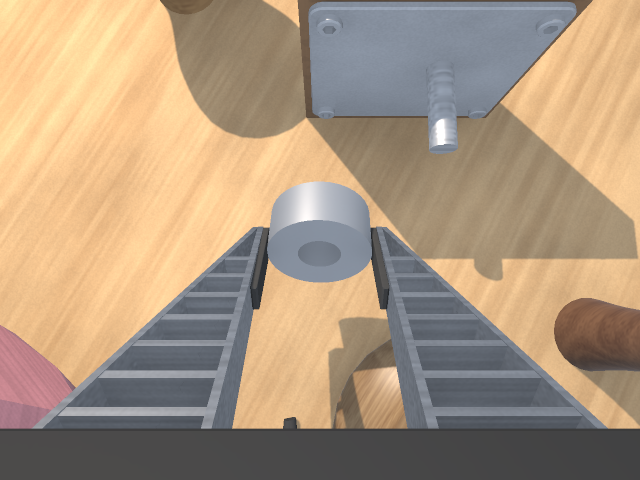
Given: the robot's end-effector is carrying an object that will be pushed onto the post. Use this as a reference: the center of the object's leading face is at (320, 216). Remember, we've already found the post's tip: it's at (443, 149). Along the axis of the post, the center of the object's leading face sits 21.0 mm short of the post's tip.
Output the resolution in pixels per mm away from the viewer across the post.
1.2
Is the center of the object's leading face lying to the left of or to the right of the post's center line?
left
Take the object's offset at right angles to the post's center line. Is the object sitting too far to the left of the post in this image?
Yes
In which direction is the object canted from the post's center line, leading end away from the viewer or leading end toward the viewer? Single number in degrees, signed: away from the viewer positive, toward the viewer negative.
30
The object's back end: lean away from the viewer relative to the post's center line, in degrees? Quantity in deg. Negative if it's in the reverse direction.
-30
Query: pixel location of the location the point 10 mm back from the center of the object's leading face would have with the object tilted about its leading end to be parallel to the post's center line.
(320, 248)
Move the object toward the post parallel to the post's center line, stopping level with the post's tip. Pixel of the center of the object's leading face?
(320, 150)
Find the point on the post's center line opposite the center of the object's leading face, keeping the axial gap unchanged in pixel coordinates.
(446, 215)
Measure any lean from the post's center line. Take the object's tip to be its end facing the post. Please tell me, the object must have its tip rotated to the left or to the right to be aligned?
To the right.
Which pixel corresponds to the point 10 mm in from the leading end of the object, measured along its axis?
(319, 242)
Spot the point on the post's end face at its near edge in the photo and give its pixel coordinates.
(445, 144)
